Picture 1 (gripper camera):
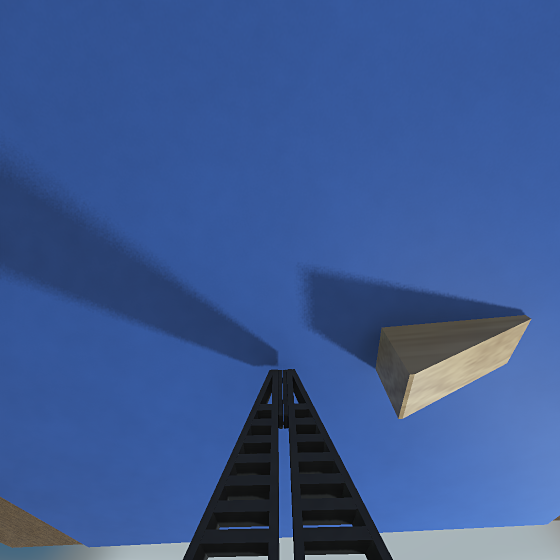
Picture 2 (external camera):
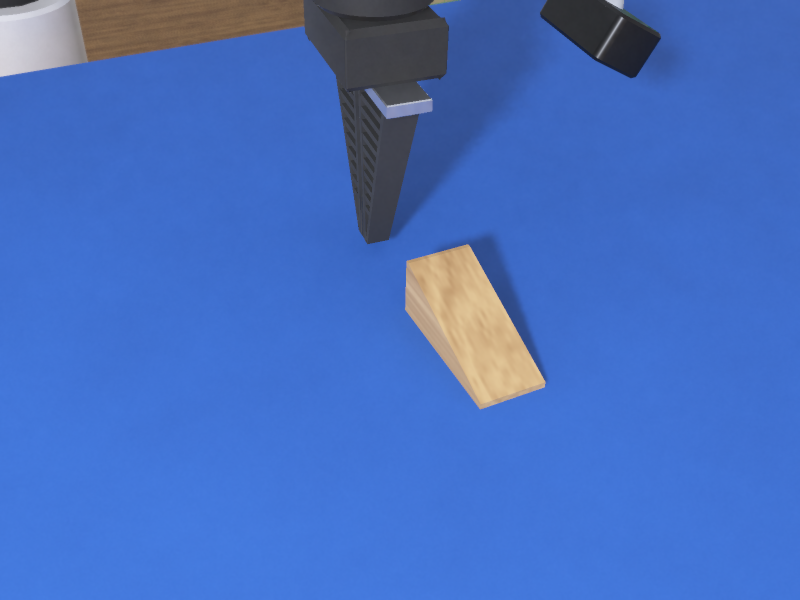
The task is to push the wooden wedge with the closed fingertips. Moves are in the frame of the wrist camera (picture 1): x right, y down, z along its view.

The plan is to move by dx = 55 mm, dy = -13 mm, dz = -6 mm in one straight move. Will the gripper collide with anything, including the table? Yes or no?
Yes

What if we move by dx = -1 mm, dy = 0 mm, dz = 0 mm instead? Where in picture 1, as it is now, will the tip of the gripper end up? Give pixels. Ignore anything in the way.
(279, 376)
